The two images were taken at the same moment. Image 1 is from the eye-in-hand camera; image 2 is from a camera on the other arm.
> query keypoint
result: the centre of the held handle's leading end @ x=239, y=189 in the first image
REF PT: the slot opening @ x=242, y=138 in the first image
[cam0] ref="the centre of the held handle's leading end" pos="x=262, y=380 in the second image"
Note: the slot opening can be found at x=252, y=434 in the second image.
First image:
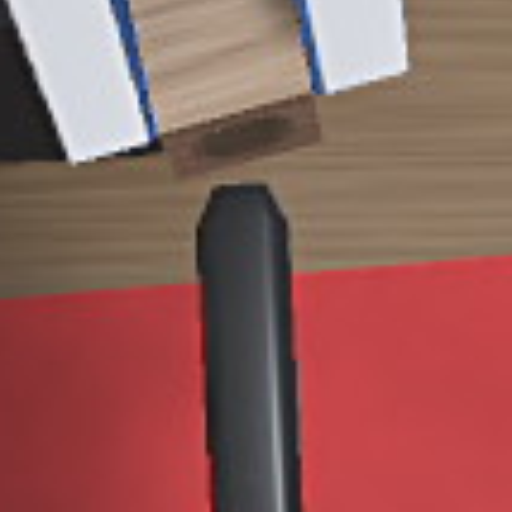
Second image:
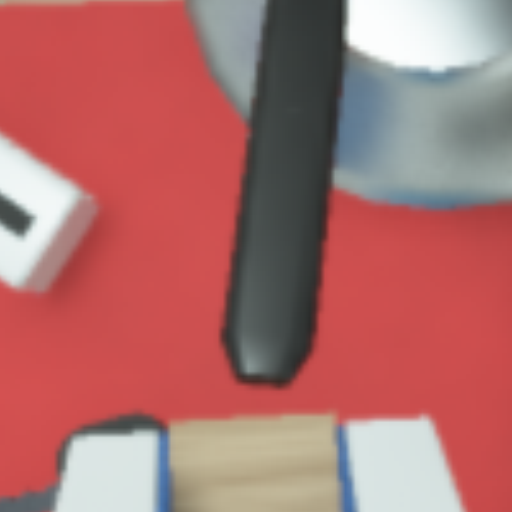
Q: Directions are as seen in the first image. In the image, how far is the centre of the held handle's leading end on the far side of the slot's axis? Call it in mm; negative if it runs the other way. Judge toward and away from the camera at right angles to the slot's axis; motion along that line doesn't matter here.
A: -0.5

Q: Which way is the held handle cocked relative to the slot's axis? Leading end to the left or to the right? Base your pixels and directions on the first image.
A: Right

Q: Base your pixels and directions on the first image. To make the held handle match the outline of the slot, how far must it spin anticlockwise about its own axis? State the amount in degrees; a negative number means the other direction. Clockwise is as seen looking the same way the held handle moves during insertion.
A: +2

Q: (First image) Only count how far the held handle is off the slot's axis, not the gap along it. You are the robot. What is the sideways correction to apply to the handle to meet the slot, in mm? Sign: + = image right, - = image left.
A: +1.4 mm

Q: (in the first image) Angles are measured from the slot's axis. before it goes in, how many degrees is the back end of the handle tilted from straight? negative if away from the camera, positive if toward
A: -4°
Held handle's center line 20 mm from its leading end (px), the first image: x=249, y=384
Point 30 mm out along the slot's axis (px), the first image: x=302, y=419
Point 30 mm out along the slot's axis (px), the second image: x=237, y=162
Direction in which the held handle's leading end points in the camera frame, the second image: [-0.11, 0.92, -0.37]
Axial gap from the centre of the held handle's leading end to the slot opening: 5.3 mm
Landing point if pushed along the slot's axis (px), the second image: x=265, y=431
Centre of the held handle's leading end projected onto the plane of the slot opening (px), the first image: x=229, y=139

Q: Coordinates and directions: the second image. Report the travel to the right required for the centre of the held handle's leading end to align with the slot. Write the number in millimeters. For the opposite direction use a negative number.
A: -1.3

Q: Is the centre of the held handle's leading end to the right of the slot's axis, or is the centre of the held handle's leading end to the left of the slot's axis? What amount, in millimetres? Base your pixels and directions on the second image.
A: 1.3 mm right

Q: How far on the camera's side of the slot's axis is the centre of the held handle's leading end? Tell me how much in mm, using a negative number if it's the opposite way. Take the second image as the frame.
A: +0.6
